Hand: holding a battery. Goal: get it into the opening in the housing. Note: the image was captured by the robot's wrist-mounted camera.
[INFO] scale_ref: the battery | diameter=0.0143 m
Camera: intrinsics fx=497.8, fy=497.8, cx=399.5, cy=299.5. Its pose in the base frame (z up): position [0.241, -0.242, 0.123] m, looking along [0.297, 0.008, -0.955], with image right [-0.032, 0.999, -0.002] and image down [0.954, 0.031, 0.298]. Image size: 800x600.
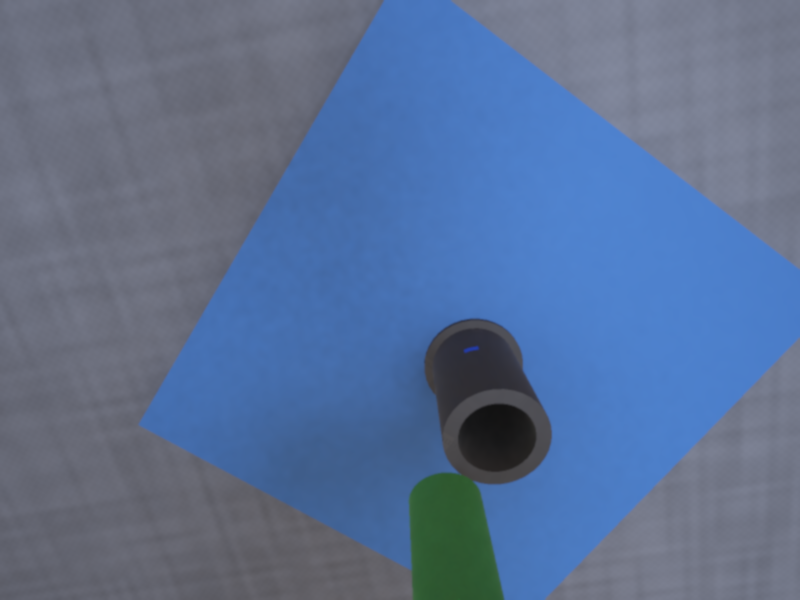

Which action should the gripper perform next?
Swing the battery's back end 6° toward the viewer, pivoting on its tip. Move the battery 12.4 mm to the right and 10.2 mm toward the viewer. Then push it straight in.
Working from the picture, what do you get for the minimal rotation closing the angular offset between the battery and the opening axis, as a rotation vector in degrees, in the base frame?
[1, -6, 0]
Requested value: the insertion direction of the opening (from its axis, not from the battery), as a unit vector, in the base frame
[0.00, 0.00, -1.00]
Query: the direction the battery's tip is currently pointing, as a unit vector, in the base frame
[-0.10, -0.02, -1.00]
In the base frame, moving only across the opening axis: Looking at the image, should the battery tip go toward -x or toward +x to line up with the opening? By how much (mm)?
-x, 13.0 mm
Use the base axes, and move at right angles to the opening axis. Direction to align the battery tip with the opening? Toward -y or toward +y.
+y
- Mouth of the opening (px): [497, 438]
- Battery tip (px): [444, 499]
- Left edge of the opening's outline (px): [458, 445]
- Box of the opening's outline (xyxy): [457, 403, 536, 471]
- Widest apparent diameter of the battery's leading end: 73 px
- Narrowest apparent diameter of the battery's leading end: 55 px
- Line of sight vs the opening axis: 34°
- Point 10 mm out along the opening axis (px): [507, 471]
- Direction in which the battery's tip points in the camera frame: [-0.02, -0.39, 0.92]
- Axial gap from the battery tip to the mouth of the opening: 1.7 mm
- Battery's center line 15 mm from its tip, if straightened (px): [452, 560]
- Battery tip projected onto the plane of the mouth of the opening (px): [444, 493]
